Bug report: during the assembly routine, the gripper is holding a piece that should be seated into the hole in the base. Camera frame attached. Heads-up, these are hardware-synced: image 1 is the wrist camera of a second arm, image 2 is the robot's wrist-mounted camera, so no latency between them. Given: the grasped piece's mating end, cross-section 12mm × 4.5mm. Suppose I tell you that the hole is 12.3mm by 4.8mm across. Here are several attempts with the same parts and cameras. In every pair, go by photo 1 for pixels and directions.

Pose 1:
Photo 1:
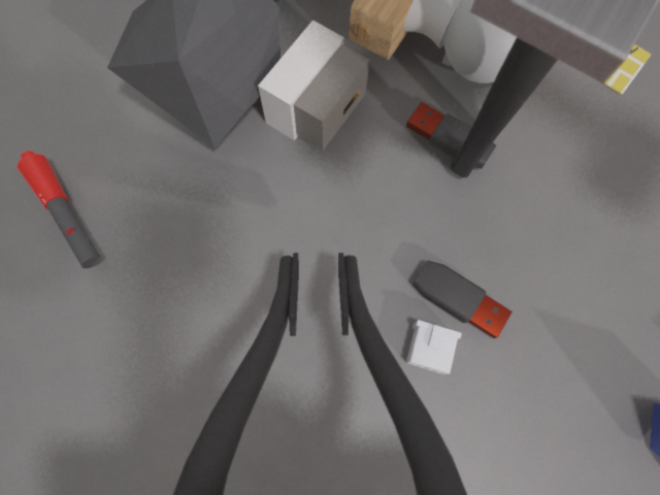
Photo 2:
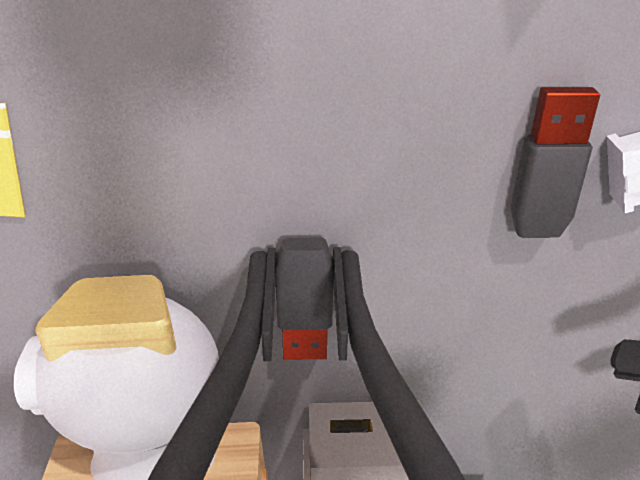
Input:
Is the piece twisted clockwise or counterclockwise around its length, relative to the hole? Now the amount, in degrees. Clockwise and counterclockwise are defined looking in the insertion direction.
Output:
1° clockwise
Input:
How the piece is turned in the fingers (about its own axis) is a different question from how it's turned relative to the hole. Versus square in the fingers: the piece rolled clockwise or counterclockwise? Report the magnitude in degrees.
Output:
0°
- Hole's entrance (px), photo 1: (351, 102)
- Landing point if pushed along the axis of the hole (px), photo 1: (367, 87)

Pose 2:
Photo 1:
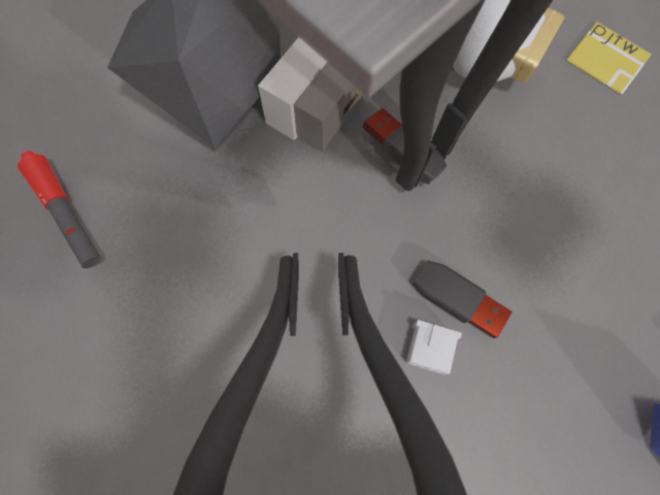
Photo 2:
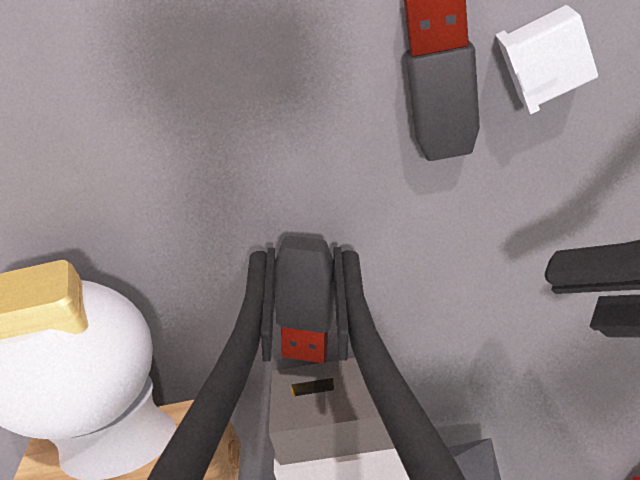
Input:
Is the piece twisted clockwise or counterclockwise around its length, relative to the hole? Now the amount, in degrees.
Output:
14° clockwise
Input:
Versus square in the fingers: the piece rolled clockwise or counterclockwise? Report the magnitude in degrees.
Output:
14° clockwise
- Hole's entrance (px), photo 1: (351, 102)
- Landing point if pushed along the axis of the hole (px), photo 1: (351, 104)

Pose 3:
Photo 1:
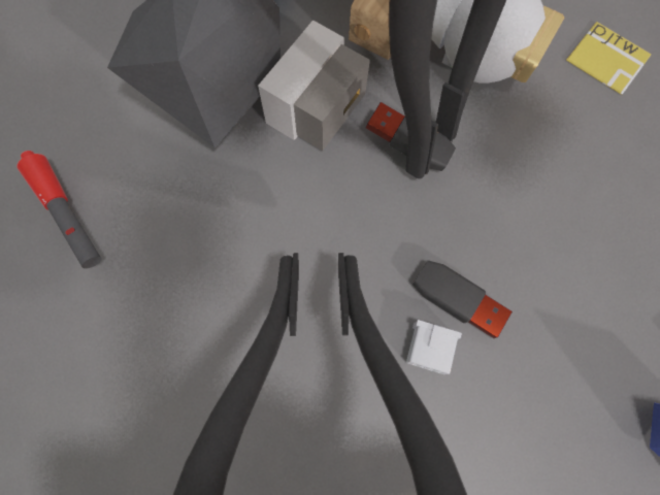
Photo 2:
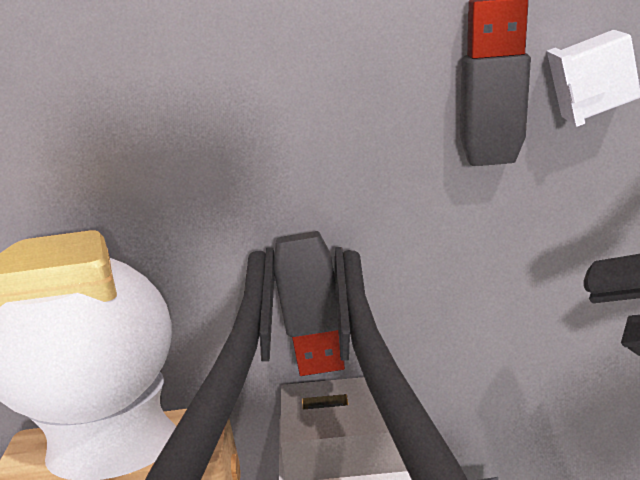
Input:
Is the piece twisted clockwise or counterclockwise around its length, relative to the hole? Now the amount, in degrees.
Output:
2° clockwise
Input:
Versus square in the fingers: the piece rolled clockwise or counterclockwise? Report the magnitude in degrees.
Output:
1° clockwise
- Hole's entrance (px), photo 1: (351, 102)
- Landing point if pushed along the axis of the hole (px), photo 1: (351, 102)

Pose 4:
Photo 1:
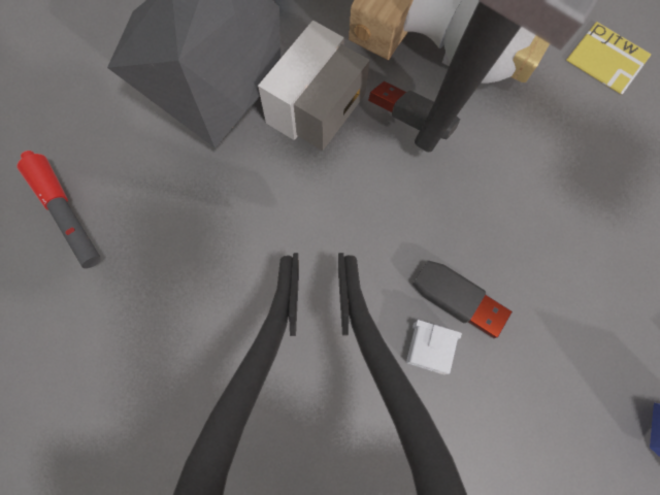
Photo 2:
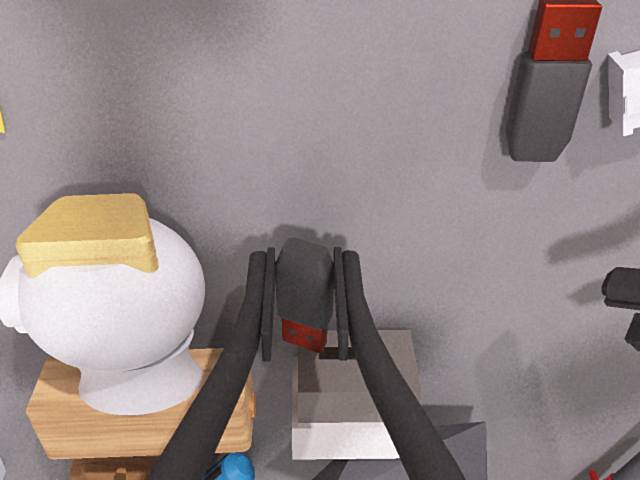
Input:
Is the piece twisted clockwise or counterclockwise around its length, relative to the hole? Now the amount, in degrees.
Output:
23° clockwise
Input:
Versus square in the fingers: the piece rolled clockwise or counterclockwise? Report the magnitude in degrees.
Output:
23° clockwise
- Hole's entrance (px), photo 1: (351, 102)
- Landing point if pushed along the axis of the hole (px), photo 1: (364, 84)

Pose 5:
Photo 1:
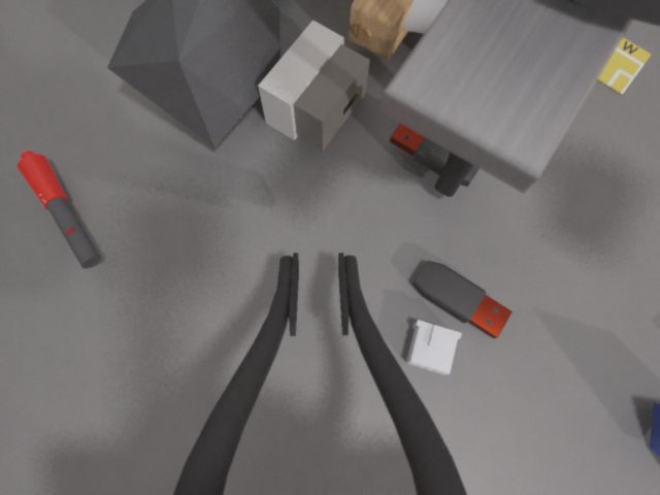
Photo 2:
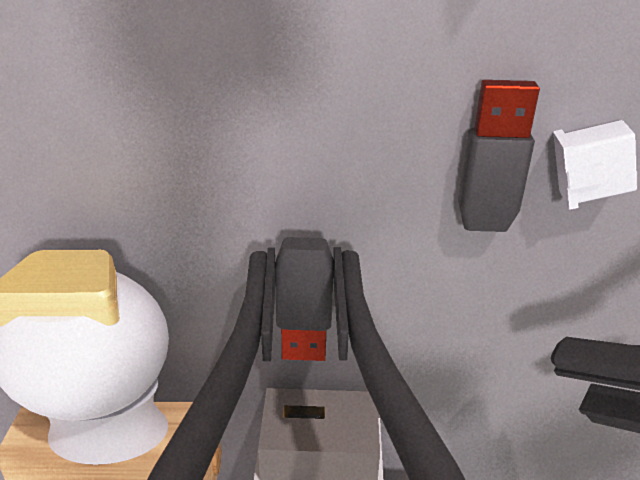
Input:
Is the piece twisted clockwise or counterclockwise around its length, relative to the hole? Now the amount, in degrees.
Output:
0°
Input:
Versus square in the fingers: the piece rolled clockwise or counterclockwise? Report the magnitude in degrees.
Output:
3° clockwise
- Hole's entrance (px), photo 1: (351, 102)
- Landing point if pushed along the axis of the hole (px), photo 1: (351, 102)

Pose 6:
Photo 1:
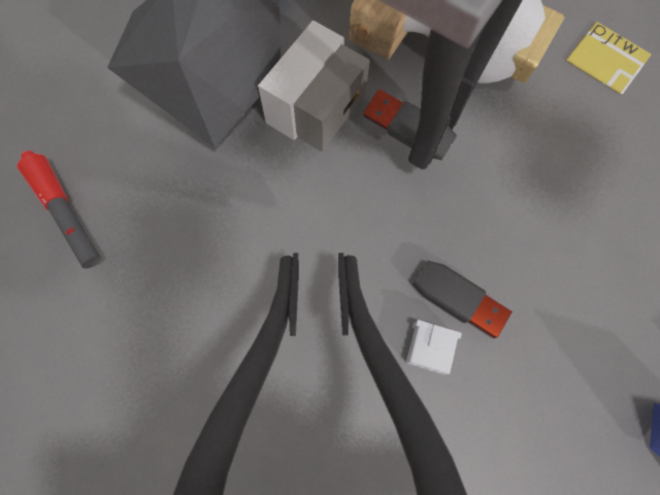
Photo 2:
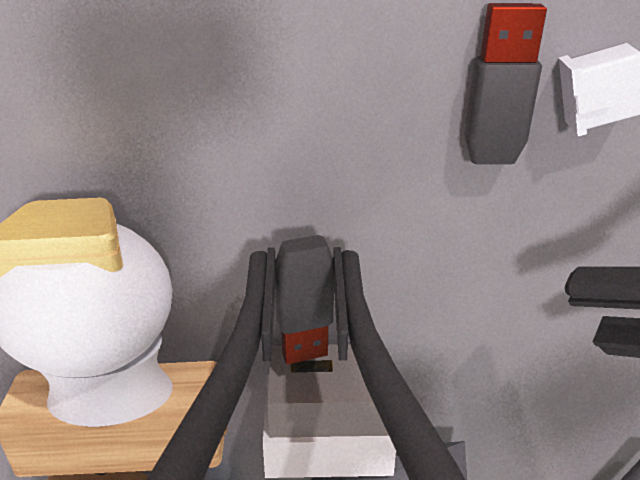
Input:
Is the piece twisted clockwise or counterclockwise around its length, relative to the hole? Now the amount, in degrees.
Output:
16° counterclockwise
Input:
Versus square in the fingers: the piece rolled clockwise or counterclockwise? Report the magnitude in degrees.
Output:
16° counterclockwise
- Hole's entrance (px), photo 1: (351, 102)
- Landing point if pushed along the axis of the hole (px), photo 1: (354, 93)
